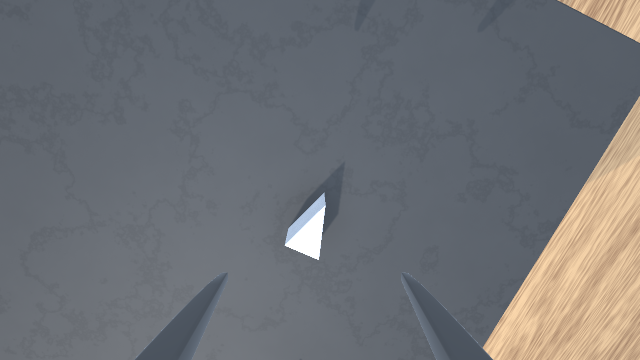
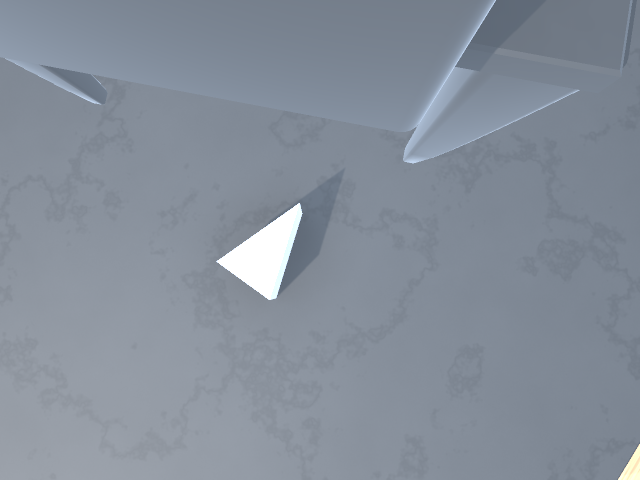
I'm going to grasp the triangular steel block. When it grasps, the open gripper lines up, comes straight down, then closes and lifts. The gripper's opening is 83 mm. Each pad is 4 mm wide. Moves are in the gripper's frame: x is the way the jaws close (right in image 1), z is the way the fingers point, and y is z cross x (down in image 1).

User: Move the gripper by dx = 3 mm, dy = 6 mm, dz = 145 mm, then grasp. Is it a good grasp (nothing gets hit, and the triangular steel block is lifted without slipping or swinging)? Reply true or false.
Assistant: true
